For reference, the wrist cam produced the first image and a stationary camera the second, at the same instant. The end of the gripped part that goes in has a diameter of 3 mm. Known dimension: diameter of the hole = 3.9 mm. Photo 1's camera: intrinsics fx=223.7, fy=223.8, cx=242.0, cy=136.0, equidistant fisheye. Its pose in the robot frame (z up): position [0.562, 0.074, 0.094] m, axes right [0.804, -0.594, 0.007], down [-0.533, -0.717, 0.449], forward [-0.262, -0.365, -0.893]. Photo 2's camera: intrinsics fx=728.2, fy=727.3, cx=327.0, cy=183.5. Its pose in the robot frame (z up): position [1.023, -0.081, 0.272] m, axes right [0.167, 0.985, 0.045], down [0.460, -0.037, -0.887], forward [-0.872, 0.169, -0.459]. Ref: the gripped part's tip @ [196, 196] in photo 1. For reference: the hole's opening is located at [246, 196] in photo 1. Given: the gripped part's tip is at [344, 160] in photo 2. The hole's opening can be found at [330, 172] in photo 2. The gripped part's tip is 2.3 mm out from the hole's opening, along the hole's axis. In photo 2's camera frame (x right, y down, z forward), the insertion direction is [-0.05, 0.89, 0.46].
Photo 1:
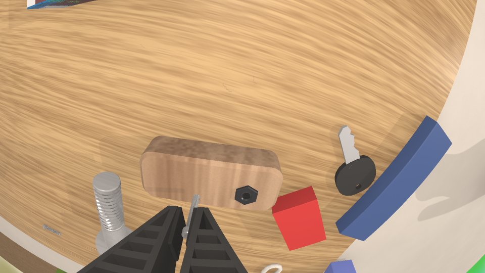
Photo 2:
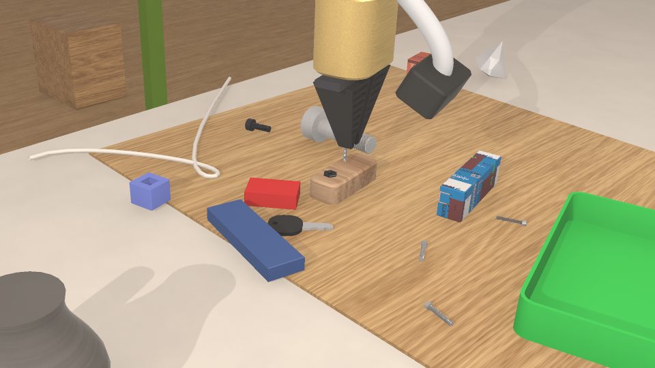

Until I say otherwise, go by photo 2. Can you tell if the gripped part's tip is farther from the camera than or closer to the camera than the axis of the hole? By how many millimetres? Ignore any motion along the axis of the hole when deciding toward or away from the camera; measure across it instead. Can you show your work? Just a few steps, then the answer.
Photo 2: tip at [344, 160], hole at [330, 172]
Photo 1: tip at [196, 196], hole at [246, 196]
Let g be the gap along the axis, d the offset away from photo 2's camera, and s the offset to the right in photo 2
s ≈ 10.8 mm
In photo 2 it looks 10.5 mm out along the axis: 0.9 g + 0.45 d = 10.5
In photo 1 it looks -21.9 mm across the axis (right is positive): -0.92 d - 0.39 s = -21.9
Solving: g = 2.1 mm, d = 19.2 mm
Answer: Farther, 19.2 mm
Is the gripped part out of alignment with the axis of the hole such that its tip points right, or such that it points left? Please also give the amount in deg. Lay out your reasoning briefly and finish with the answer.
Tip at [344, 160]
10 mm back along its center line: [345, 149]
If it were straight, that would be at [345, 149]
The difference has a component of 0.1 px right
At about 1.26 px/mm, that's 0.1 / 1.26 = 0.1 mm
Its tail end leans asin(0.1 / 10) = 1° that way, so its tip points left
Answer: Left, 1°
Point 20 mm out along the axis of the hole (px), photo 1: [247, 231]
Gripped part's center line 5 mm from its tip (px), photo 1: [194, 204]
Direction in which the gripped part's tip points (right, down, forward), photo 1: [-0.01, -0.44, 0.90]
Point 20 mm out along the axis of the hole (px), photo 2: [331, 149]
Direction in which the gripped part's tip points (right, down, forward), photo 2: [-0.05, 0.89, 0.46]
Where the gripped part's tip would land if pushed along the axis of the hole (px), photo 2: [344, 163]
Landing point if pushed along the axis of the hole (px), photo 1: [197, 193]
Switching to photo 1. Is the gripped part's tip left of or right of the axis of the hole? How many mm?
Left, 22.0 mm
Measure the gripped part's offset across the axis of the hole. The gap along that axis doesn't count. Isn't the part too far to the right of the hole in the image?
No
